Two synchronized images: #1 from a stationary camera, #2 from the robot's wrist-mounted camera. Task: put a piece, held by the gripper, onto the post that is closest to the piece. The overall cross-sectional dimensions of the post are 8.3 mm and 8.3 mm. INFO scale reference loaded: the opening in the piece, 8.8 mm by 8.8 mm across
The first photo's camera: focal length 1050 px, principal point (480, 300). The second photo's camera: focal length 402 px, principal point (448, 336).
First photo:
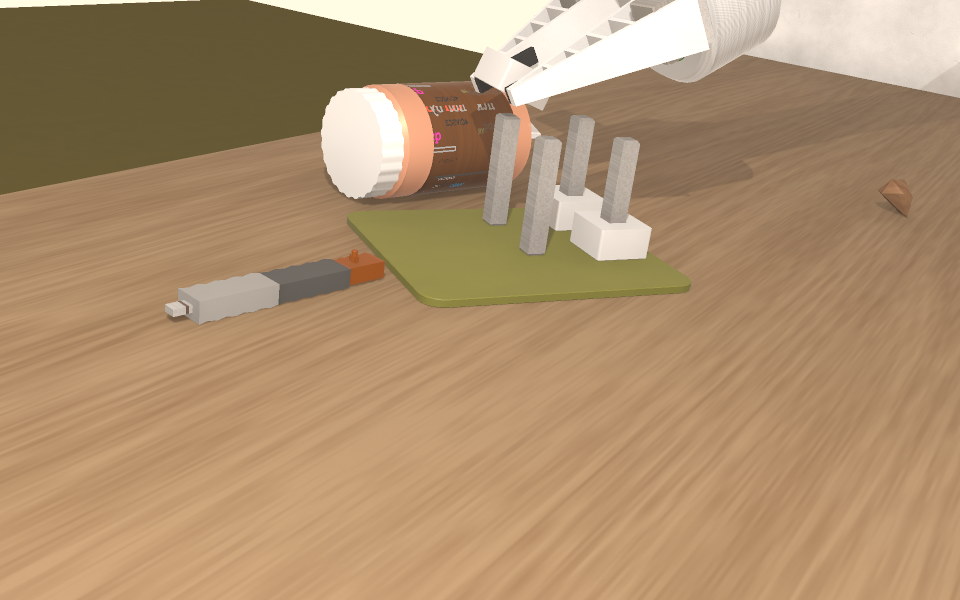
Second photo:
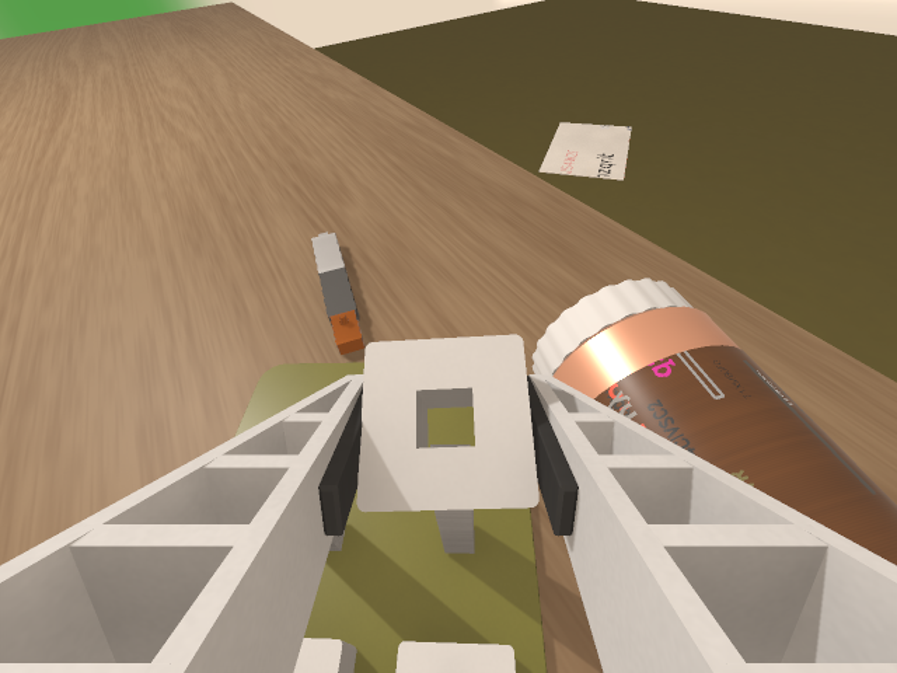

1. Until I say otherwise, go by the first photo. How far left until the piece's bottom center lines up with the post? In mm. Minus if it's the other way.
-1.8

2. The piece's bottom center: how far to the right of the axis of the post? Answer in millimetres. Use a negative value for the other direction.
-1.8

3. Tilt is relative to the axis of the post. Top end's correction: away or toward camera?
toward

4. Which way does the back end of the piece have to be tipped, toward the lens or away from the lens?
Toward the lens

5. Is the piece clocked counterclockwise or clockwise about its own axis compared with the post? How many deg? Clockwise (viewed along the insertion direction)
2° counterclockwise

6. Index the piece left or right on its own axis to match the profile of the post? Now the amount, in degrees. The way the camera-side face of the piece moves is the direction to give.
2° left
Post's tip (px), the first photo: (508, 114)
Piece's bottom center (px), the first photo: (507, 93)
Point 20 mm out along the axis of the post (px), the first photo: (514, 69)
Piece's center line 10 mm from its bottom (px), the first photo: (517, 72)
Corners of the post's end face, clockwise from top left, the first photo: (499, 112), (511, 113), (517, 116), (505, 116)
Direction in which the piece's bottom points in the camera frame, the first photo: [-0.44, 0.88, 0.21]
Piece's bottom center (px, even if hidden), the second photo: (451, 431)
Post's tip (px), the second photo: (448, 461)
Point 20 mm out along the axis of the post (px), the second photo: (441, 406)
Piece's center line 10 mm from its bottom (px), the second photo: (447, 422)
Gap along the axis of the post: 9.3 mm
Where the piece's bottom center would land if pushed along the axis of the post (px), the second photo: (454, 454)
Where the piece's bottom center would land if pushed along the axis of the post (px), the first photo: (504, 114)
